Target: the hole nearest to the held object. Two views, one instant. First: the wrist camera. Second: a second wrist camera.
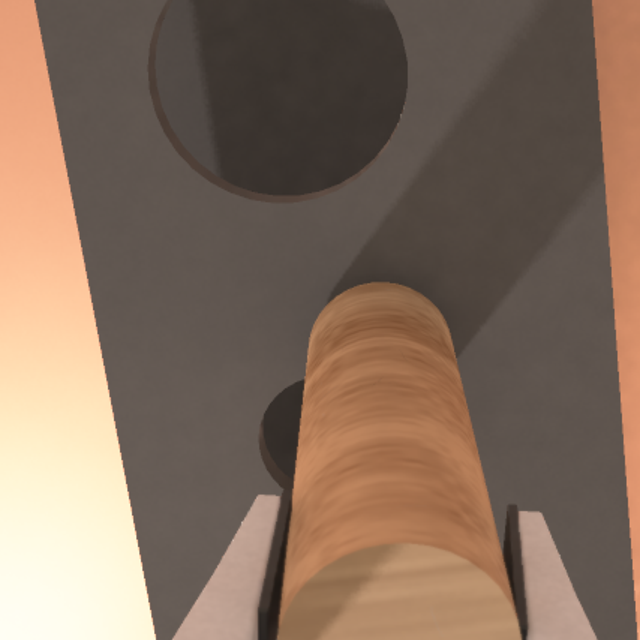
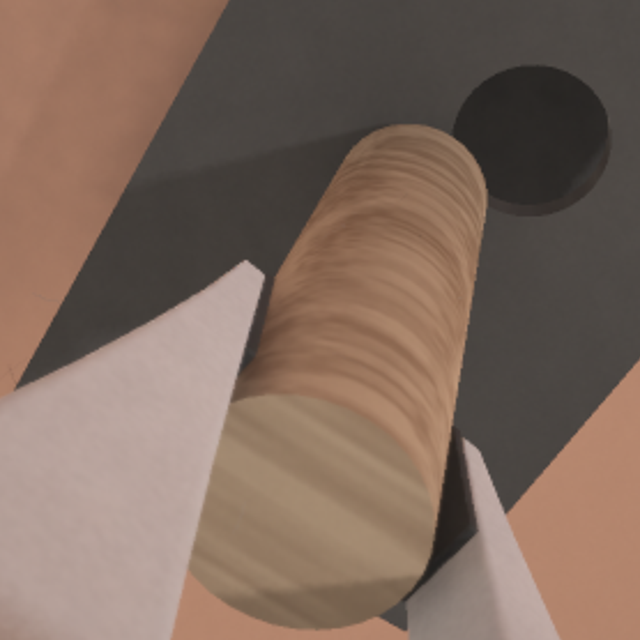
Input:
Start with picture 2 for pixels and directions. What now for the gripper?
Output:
Swing the held object's back end 3.0° right and 2.1° away from the camera, pivoting on its tip. Shift the held object 17.4 mm right and 8.2 mm towards the camera. Then guide it straight in.
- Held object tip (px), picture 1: [380, 351]
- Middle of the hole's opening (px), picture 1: [329, 441]
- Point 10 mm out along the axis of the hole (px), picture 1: [323, 468]
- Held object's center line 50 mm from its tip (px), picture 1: [389, 494]
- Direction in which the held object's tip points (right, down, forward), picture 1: [-0.03, -0.26, 0.96]
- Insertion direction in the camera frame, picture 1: [0.04, -0.27, 0.96]
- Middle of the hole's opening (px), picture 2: [530, 143]
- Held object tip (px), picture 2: [410, 198]
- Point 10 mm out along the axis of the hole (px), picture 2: [533, 165]
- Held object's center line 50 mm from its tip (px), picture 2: [358, 344]
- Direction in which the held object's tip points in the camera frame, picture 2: [0.15, -0.38, 0.91]
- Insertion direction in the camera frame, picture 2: [0.10, -0.42, 0.90]
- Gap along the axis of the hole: 3.2 mm
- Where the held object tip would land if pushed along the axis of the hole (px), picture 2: [411, 190]
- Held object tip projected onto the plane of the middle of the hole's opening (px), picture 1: [381, 344]
